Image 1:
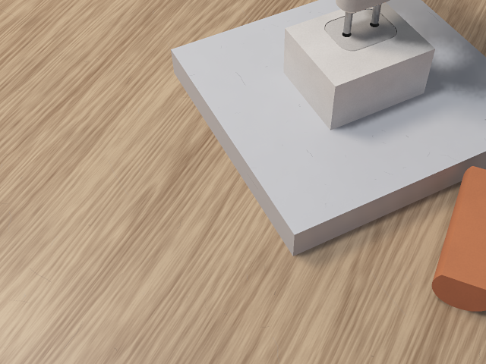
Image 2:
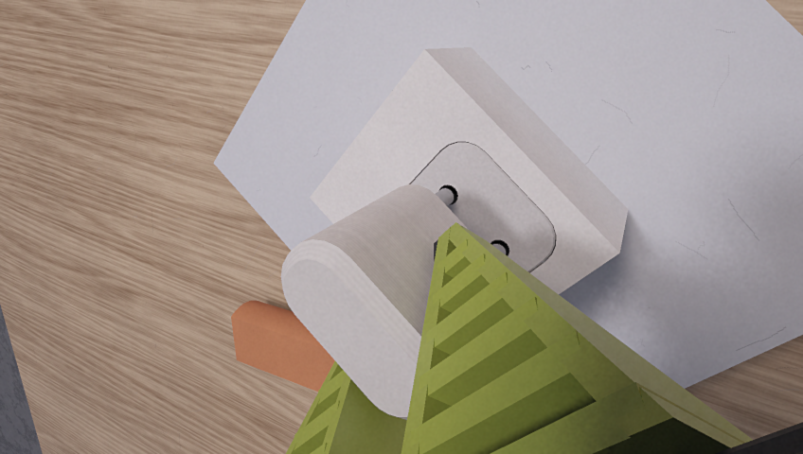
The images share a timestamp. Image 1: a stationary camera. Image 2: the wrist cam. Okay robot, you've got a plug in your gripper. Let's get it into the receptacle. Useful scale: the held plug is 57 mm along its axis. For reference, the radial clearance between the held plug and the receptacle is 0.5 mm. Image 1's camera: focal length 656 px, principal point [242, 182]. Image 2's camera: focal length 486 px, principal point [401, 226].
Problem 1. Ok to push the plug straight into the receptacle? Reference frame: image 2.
Yes. It's lined up and straight, so push it straight in.
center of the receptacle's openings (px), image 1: [360, 29]
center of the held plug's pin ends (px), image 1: [360, 27]
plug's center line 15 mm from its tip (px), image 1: [363, 5]
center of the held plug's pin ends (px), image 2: [471, 223]
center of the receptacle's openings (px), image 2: [473, 222]
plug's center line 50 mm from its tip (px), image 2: [374, 318]
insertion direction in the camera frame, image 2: [0.45, -0.32, 0.84]
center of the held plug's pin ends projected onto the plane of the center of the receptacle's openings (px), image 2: [473, 221]
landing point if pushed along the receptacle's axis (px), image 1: [360, 29]
